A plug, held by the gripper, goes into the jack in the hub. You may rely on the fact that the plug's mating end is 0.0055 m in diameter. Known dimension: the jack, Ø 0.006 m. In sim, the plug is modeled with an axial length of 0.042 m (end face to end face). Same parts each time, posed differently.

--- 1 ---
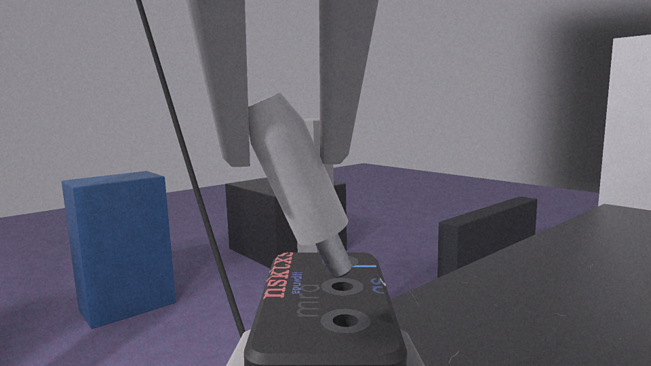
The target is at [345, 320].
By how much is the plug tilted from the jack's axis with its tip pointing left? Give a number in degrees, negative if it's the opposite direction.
-23
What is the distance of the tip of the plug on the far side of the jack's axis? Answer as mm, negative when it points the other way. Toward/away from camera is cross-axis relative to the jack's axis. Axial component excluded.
-1.0
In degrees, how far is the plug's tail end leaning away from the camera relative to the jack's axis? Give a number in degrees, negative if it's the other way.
-5
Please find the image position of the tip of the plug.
[342, 272]

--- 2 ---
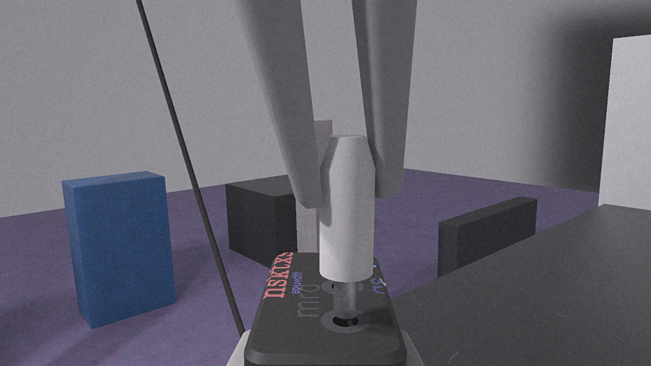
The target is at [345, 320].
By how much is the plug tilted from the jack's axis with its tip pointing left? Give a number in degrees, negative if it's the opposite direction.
0
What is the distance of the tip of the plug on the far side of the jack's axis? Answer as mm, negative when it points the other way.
0.0
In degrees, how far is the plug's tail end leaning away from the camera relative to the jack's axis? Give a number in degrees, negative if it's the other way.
0
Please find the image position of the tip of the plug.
[345, 316]

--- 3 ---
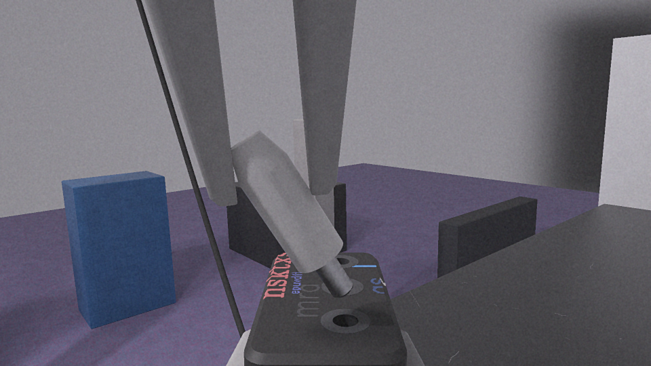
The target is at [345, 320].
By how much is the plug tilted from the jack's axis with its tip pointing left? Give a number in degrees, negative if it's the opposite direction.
-30
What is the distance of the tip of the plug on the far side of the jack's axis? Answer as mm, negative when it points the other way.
1.5
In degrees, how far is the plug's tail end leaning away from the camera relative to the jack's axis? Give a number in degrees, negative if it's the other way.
-9
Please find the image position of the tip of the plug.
[344, 291]

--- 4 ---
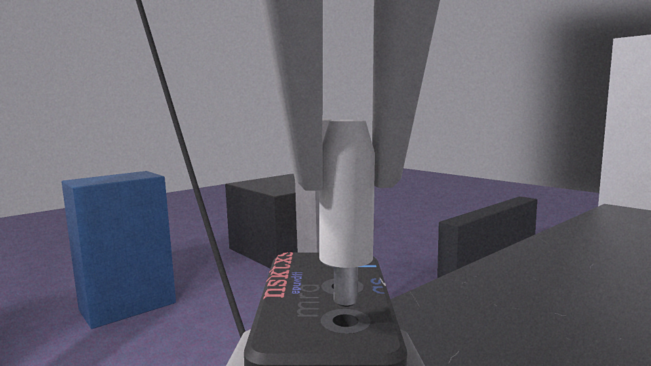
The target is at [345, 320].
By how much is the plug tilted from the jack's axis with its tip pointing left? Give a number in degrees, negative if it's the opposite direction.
0
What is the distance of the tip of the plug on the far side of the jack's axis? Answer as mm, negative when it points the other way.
0.0
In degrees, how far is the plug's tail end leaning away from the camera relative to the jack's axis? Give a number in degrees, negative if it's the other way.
0
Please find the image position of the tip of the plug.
[345, 303]

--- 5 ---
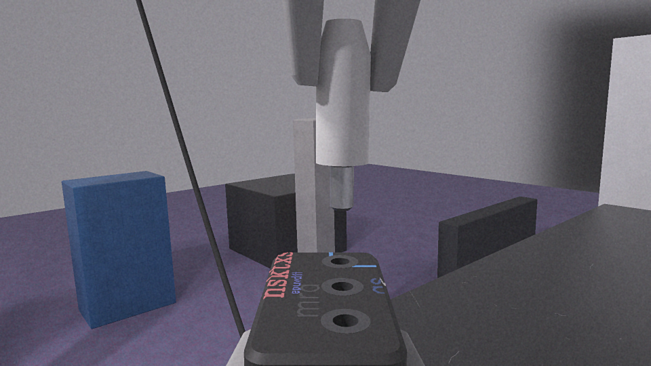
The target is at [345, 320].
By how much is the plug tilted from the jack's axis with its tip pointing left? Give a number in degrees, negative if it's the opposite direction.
0
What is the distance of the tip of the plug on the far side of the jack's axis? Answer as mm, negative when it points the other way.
5.3
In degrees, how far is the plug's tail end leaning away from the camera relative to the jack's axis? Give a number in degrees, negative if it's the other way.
0
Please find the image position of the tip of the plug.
[341, 209]

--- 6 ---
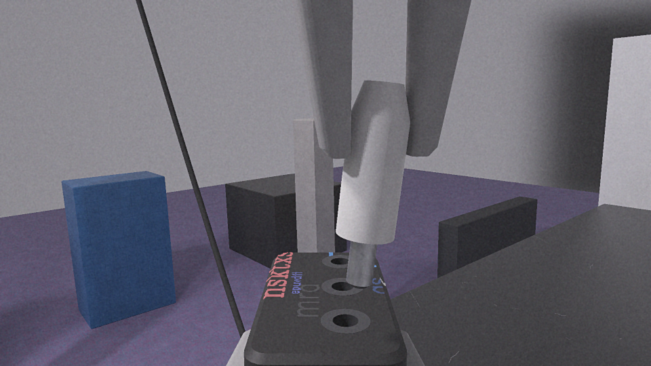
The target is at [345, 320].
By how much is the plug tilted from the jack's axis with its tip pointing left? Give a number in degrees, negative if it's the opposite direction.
6
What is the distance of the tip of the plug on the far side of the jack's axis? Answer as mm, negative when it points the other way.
-7.5
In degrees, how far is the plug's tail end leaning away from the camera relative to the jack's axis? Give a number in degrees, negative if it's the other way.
1
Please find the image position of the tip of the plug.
[358, 284]

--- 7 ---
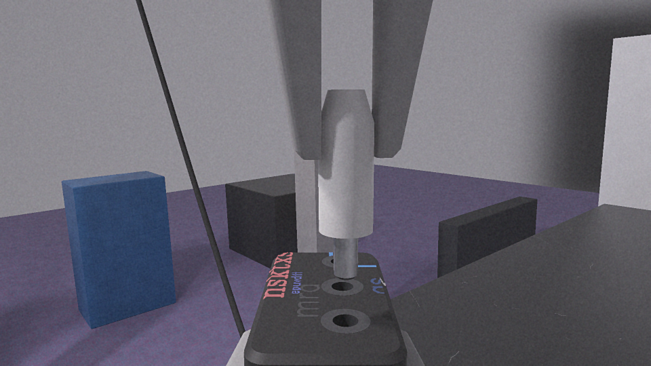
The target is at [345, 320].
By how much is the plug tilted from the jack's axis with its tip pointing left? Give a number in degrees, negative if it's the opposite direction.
0
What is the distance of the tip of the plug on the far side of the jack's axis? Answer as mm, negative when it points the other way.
0.0
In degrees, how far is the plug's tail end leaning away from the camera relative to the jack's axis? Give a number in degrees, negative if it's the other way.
0
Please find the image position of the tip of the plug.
[345, 276]

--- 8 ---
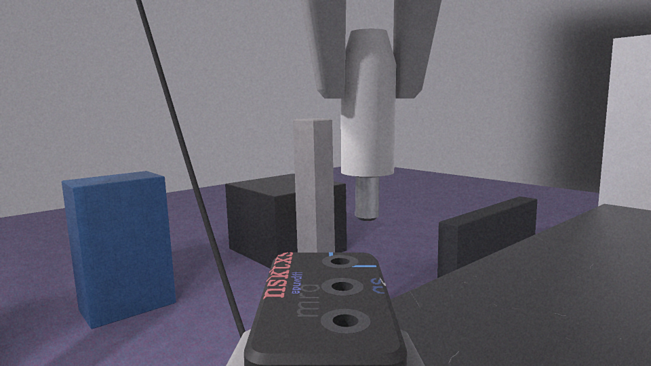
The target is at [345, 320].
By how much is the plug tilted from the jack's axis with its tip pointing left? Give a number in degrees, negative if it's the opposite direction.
0
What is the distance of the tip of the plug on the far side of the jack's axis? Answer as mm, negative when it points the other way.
4.9
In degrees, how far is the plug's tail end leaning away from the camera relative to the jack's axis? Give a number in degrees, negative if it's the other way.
0
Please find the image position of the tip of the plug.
[366, 218]
